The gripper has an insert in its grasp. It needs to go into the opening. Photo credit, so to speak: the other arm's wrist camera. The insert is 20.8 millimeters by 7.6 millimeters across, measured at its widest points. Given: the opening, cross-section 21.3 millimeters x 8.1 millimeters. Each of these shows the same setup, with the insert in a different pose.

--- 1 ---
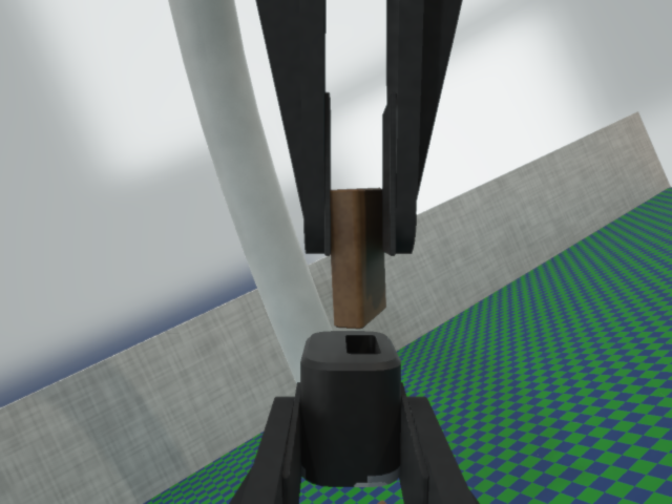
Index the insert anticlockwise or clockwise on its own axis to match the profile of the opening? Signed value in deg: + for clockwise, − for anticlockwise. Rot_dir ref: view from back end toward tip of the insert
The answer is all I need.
-21
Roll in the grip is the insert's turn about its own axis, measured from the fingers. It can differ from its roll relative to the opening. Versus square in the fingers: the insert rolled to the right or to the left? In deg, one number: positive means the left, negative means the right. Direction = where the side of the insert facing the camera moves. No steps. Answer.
+21
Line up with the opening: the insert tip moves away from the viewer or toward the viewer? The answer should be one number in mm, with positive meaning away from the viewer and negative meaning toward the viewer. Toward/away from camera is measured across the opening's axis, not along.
+2
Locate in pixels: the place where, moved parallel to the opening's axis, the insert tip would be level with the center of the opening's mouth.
(361, 345)

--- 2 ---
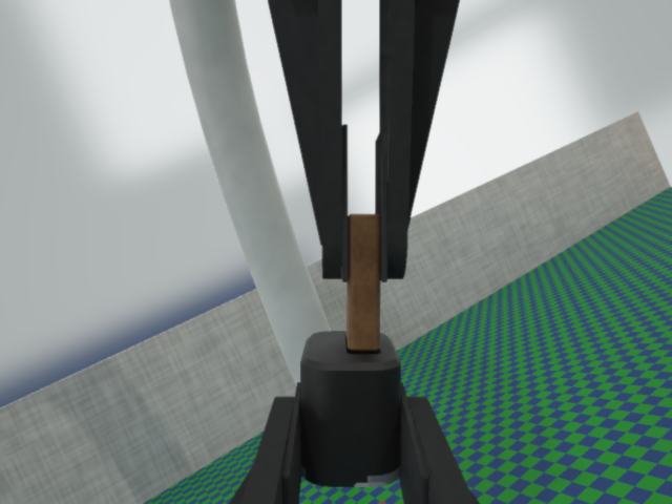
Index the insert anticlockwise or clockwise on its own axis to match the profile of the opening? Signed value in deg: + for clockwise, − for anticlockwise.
0
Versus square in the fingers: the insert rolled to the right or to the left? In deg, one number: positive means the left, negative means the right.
0
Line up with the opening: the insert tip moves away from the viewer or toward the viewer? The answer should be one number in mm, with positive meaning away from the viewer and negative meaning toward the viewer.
0
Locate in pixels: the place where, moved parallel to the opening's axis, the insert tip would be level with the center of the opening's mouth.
(361, 343)

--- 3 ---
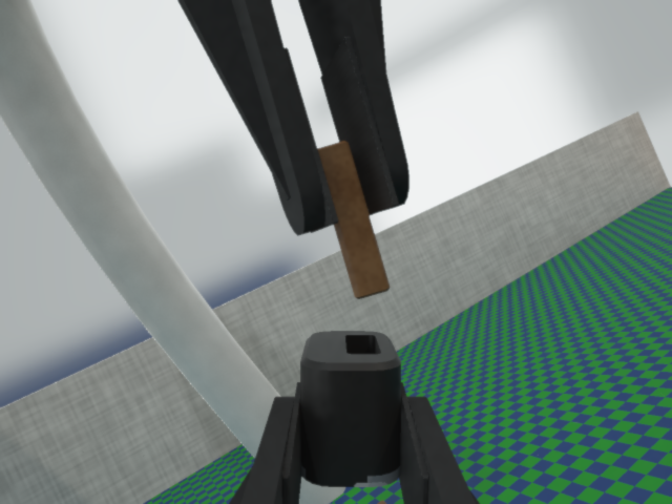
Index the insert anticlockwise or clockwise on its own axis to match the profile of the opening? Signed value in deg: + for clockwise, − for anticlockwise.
0
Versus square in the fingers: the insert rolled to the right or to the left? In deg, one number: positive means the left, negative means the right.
+17
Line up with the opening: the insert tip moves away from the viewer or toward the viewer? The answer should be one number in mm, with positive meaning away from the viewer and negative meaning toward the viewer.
+14
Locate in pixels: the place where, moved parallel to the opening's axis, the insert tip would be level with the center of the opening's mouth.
(370, 357)
